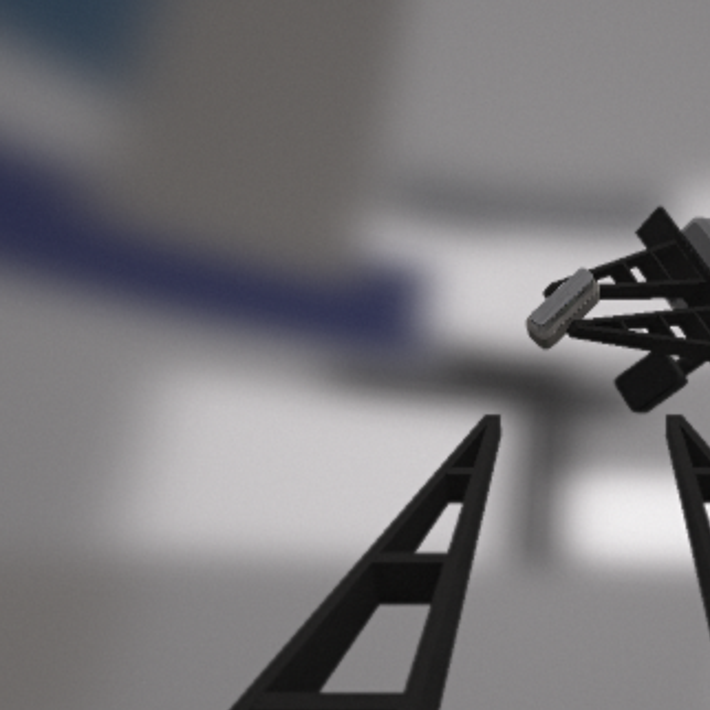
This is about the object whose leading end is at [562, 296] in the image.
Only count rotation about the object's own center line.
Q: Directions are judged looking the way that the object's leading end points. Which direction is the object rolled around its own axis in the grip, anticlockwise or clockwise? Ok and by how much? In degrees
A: clockwise, 16°
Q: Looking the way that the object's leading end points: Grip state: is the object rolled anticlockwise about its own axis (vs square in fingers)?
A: no
